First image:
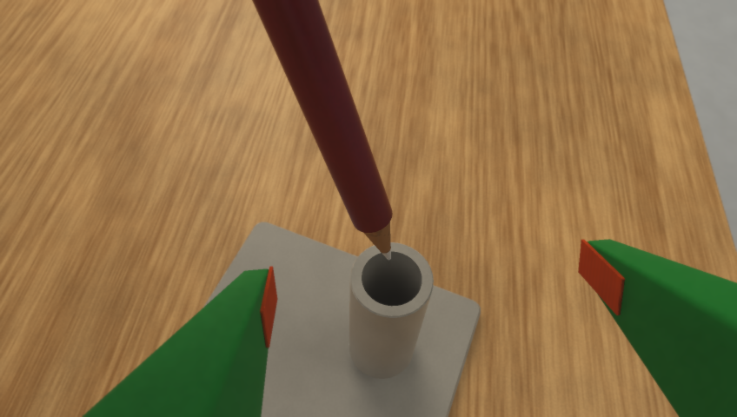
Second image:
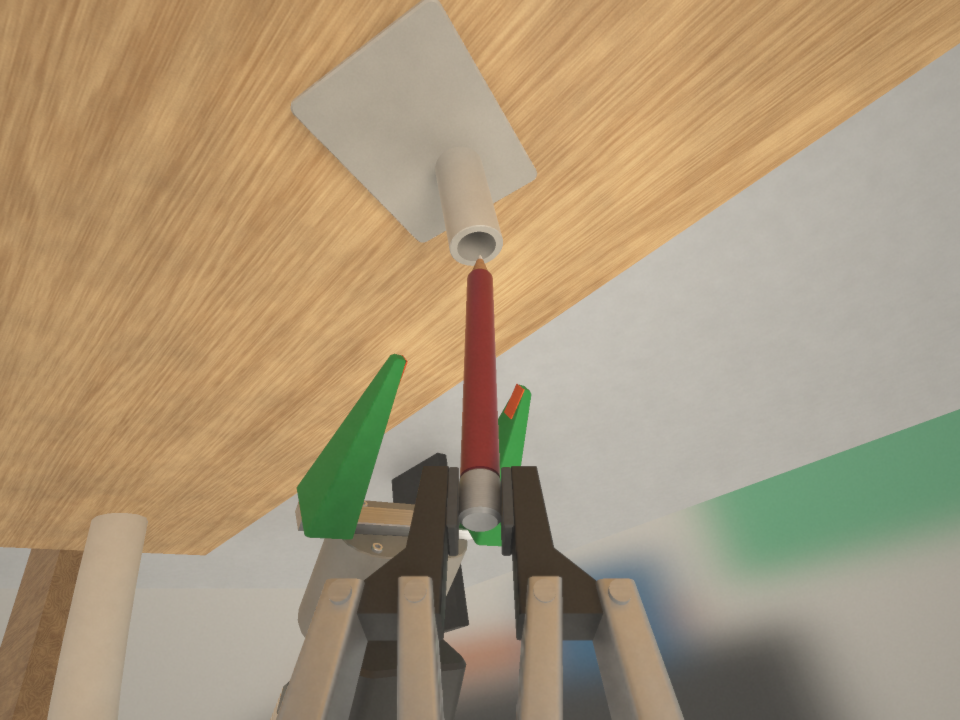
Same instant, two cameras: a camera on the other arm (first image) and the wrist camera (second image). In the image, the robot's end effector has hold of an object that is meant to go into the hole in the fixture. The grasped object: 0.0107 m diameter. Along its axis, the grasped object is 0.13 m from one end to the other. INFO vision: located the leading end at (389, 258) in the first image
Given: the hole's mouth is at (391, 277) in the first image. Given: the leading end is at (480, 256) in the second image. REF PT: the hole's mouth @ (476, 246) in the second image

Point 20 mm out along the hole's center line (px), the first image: (397, 243)
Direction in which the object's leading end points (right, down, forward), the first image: [0.25, 0.63, 0.74]
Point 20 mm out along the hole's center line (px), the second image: (484, 279)
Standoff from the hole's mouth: 8.3 mm
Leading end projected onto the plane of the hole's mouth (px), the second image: (476, 242)
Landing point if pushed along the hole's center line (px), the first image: (387, 271)

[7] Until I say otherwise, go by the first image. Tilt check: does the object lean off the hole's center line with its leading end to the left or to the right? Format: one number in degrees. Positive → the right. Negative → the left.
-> 17

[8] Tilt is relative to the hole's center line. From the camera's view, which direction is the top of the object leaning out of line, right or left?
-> Left

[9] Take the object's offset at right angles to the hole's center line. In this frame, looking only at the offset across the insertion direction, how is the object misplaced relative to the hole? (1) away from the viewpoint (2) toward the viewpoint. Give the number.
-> 1

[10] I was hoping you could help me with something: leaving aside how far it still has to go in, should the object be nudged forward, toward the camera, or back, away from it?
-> forward

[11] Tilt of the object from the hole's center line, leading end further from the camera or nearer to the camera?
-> Nearer

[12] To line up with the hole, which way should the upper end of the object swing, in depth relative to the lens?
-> Toward the lens

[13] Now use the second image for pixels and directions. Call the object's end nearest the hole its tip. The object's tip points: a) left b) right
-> b

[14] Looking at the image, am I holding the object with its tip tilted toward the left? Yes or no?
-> No
